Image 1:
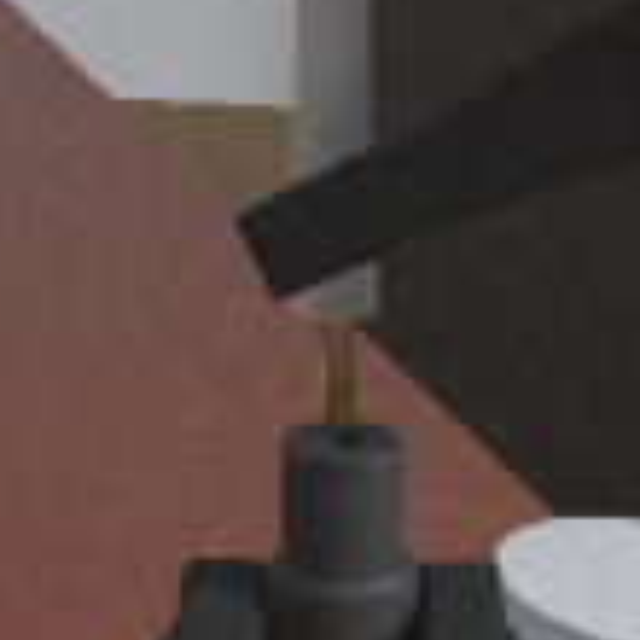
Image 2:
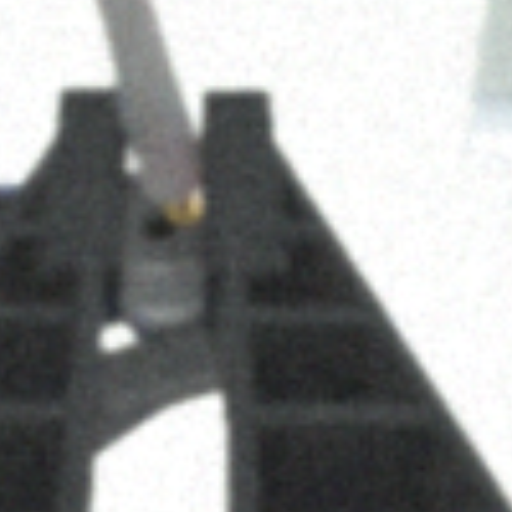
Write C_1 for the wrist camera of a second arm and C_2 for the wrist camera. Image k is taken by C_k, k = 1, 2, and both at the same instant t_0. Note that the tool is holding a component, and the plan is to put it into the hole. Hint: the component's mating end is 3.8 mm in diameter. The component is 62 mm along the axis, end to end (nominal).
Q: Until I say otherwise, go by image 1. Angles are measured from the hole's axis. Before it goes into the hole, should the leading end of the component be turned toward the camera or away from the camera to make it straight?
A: toward
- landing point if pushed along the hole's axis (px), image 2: (185, 212)
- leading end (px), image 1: (334, 417)
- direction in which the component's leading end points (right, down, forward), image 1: [0.00, 0.89, 0.46]
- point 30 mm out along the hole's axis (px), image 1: (345, 104)
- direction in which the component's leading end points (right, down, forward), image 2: [0.11, 0.46, 0.88]

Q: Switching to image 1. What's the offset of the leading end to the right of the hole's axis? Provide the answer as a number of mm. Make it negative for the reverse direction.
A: -0.8
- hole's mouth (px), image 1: (342, 438)
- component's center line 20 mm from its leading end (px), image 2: (162, 134)
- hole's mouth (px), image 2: (159, 224)
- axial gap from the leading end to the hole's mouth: 1.0 mm
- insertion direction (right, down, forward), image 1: [-0.01, 0.92, 0.40]
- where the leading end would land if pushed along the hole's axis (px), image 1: (334, 427)
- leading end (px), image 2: (184, 209)
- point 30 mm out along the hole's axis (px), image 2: (141, 106)
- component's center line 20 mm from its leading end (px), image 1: (333, 206)
